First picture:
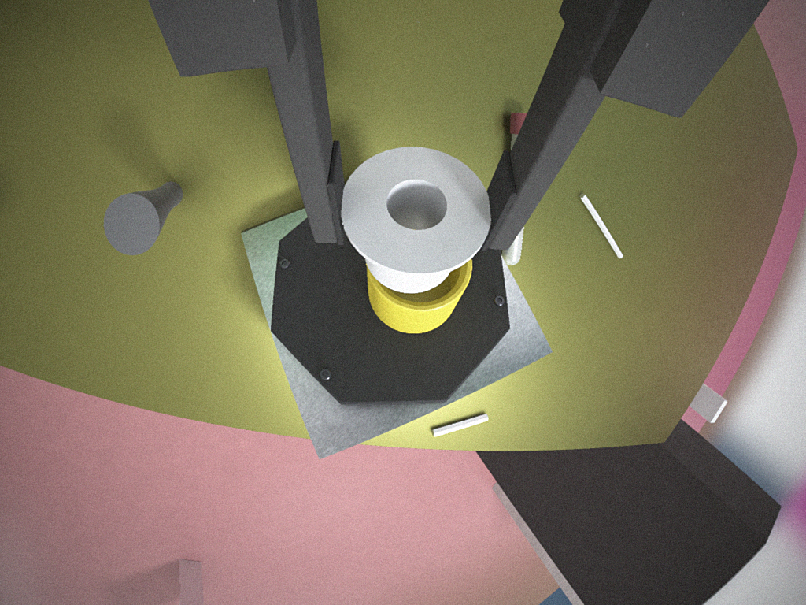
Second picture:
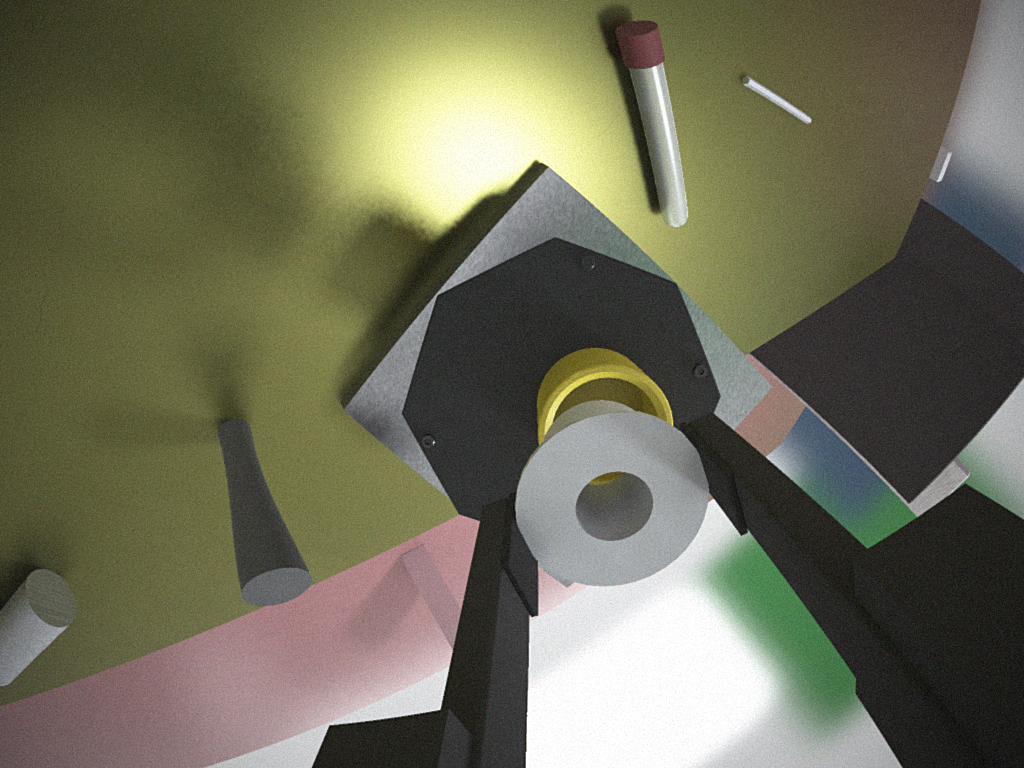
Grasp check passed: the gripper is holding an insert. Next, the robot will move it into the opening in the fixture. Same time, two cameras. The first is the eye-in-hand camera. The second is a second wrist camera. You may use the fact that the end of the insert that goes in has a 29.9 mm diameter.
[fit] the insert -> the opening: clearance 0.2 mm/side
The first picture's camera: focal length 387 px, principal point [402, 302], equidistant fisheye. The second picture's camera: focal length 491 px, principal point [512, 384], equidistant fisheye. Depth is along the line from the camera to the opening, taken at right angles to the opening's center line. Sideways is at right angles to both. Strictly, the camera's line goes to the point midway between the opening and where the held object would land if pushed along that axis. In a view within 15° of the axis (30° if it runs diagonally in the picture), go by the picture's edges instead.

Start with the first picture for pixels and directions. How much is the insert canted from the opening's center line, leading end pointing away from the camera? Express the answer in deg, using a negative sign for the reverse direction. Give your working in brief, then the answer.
If it were straight, the insert would be seen about 27° from end-on
It's seen about 27° from end-on
Its back end leans 27 - 27 = 0°
Answer: 0
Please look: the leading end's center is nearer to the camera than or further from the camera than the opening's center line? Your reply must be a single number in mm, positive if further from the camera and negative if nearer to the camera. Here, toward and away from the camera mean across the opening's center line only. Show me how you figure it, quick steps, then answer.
The first picture: leading end at [409, 250], opening at [420, 260]
The second picture: leading end at [598, 456], opening at [607, 433]
Let g be the gap along the axis, d the offset away from the first picture's camera, and s the offset to the right in the first picture
s ≈ -4.1 mm
In the first picture it looks 2.4 mm out along the axis: 0.44 g + 0.9 d + 0.03 s = 2.4
In the second picture it looks 4.5 mm out along the axis: 0.35 g - 0.91 d + 0.2 s = 4.5
Solving: g = 9.9 mm, d = -2.0 mm
Answer: -2.0
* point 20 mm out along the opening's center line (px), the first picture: [426, 232]
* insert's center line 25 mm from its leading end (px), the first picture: [416, 209]
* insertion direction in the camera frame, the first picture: [-0.06, 0.33, 0.94]
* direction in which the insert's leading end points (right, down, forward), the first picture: [-0.05, 0.32, 0.95]
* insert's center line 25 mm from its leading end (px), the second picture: [612, 500]
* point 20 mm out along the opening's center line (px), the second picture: [619, 460]
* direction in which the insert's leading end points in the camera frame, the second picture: [0.04, -0.23, 0.97]
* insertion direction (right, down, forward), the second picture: [0.04, -0.22, 0.97]
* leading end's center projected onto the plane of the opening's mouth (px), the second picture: [593, 443]
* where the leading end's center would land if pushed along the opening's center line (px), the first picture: [407, 262]
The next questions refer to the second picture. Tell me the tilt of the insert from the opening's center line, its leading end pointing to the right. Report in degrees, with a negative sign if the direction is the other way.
0
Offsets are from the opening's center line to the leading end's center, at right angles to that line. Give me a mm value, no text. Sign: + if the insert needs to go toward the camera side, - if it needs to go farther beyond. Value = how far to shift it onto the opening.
1.3
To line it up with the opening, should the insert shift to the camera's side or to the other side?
the camera's side
